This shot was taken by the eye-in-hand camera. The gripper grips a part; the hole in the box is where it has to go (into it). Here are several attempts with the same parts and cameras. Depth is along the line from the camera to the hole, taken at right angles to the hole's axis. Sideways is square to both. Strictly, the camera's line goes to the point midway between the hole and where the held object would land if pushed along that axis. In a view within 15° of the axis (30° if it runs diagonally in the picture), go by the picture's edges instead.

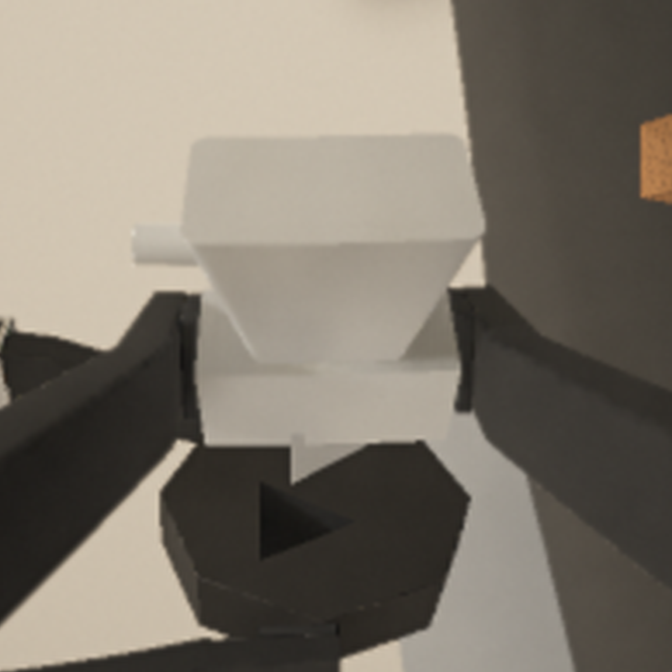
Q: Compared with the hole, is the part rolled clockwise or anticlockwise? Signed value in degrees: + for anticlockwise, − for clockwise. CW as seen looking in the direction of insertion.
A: 0

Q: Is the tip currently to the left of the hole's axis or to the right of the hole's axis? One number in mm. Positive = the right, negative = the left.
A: 4.1

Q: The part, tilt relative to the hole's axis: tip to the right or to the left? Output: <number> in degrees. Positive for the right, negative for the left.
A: 2

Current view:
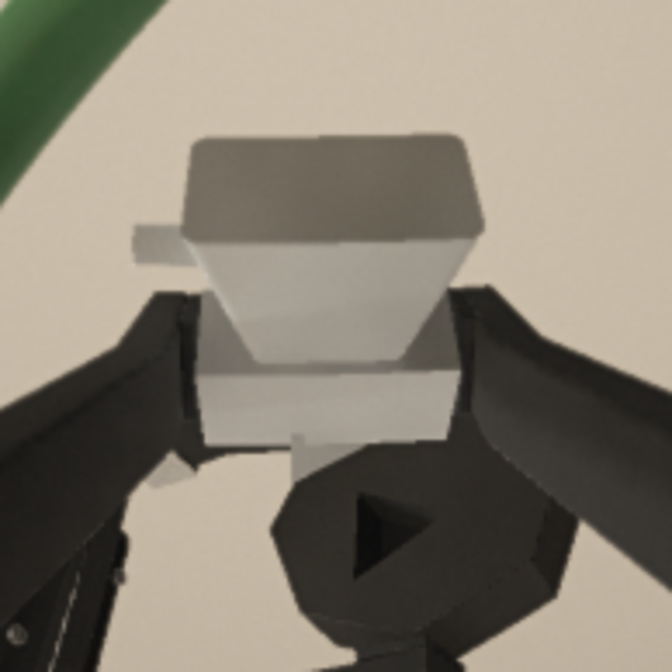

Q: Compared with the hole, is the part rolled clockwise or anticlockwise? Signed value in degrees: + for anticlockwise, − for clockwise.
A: 4

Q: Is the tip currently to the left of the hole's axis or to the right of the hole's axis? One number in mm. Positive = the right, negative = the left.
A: 1.5

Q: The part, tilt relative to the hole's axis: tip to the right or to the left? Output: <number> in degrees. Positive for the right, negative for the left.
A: -20

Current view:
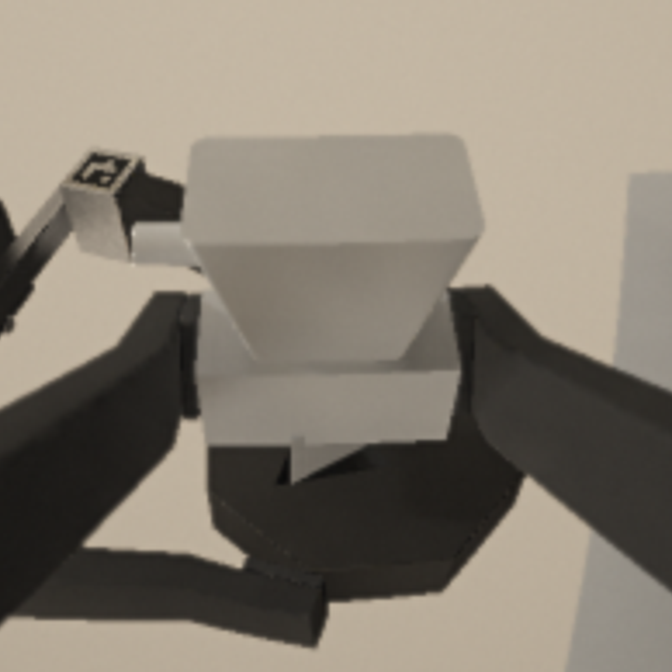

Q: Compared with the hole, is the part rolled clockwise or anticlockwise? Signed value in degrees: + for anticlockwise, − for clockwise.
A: 20

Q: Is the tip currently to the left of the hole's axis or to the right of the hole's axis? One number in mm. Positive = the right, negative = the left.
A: -0.8

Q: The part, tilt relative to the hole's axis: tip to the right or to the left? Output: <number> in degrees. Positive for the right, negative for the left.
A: 0

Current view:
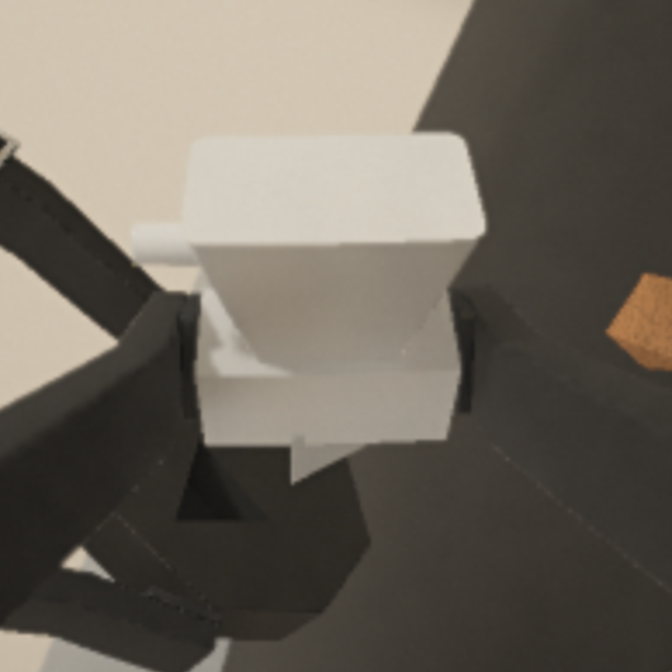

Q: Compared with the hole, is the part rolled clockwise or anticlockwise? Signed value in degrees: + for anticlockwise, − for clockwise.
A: 11

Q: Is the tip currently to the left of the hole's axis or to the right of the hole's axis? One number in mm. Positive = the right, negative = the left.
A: 5.7

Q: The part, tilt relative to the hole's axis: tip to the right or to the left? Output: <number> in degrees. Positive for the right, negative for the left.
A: 23
